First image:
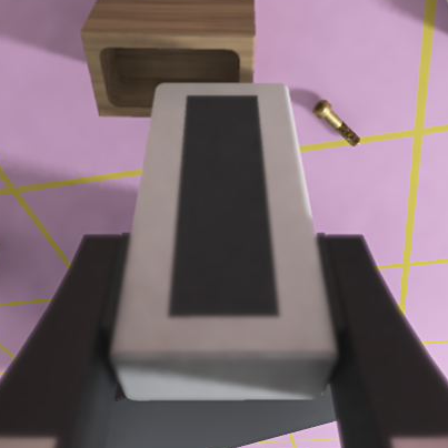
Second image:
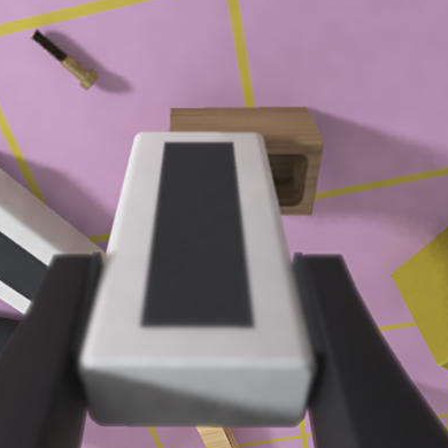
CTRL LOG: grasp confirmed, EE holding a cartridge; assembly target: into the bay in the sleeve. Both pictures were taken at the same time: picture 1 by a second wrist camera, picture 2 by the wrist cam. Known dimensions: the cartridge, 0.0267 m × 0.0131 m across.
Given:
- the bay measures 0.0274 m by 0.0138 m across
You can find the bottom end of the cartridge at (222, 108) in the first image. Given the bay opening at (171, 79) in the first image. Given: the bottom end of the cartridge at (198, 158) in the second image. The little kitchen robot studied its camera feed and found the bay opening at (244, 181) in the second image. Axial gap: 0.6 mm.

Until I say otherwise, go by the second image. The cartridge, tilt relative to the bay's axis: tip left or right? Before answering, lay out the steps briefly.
Tip at (198, 158)
50 mm back along its center line: (197, 344)
If it were straight, that would be at (211, 344)
The difference has a component of 13.7 px left
At about 7.63 px/mm, that's 13.7 / 7.63 = 1.8 mm
Its back end leans asin(1.8 / 50) = 2° that way, so its tip points right
So: Right

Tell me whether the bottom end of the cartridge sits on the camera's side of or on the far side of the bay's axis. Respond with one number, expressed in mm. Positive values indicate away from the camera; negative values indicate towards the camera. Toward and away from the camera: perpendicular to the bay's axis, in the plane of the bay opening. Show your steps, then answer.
The second image: tip at (198, 158), bay at (244, 181)
The first image: tip at (222, 108), bay at (171, 79)
Let g be the gap along the axis, d the offset away from the second image's camera, and s the offset to the right in the second image
s ≈ -9.1 mm
In the second image it looks -6.8 mm out along the axis: 0.53 g + 0.84 d + 0.07 s = -6.8
In the first image it looks 3.4 mm out along the axis: 0.54 g - 0.78 d + 0.33 s = 3.4
Solving: g = 0.7 mm, d = -7.8 mm
So: -7.8

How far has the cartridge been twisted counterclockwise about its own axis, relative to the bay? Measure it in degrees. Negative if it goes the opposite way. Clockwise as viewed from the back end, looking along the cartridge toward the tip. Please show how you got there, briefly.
Across its tip, its midline runs from (139, 158) to (258, 159)
Matched to the bay, that would run from (139, 158) to (258, 159)
So it's rolled about 0°
So: 0
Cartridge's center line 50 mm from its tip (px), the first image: (223, 322)
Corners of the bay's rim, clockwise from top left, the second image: (182, 155), (310, 153), (301, 206), (183, 208)
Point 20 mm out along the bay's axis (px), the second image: (256, 237)
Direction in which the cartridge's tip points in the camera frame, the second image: [0.01, -0.58, 0.81]
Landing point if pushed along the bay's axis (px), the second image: (198, 157)
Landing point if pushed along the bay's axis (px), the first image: (222, 106)

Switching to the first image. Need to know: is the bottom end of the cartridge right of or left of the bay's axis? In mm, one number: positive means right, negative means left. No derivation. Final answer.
11.0

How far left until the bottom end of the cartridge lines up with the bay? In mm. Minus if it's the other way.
11.0
